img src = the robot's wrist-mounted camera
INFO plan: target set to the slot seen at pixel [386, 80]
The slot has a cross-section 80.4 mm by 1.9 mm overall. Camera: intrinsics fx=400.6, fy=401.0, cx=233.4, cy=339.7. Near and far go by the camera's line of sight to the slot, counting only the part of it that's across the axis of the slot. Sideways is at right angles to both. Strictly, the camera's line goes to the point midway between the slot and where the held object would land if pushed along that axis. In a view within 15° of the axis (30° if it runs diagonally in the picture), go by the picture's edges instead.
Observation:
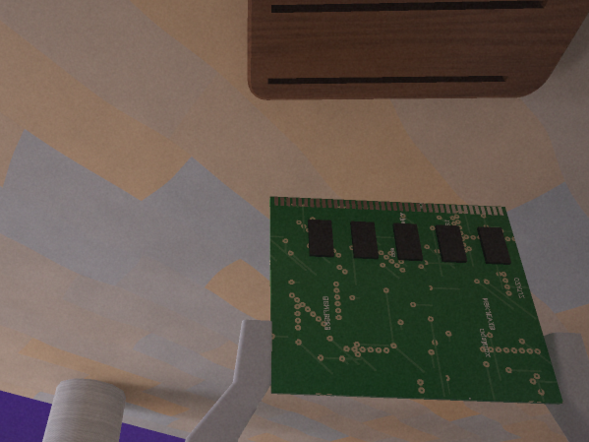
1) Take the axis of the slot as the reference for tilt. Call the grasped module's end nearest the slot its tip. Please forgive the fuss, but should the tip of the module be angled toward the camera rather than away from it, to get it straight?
No
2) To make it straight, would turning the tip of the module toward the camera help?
No
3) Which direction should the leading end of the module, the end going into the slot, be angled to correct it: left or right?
left
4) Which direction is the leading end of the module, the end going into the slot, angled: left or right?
right
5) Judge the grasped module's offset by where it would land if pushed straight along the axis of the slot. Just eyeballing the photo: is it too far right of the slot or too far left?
It's too far left.
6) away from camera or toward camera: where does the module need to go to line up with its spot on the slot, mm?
toward camera, 18.8 mm
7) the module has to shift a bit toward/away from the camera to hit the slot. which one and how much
toward, 18.8 mm
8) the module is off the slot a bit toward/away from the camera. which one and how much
away, 18.8 mm
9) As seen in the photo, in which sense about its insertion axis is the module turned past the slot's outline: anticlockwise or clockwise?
clockwise
